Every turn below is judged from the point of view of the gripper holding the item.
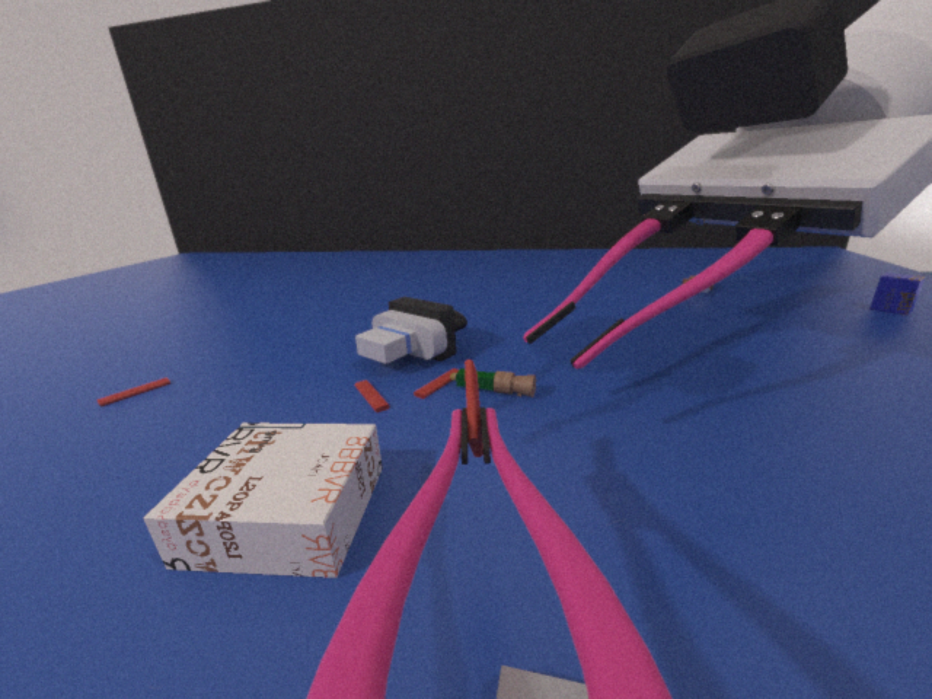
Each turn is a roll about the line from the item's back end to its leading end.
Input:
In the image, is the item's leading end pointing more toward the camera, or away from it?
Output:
away

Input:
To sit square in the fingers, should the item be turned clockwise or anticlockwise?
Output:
clockwise
